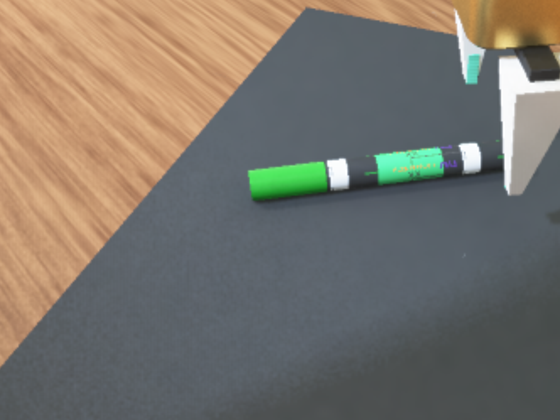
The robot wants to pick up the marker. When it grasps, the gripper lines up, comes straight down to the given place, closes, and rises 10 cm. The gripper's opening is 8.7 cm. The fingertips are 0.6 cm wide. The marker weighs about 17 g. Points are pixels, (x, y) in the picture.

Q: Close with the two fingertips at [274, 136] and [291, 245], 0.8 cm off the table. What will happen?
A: It's held firmly, and lifts cleanly.
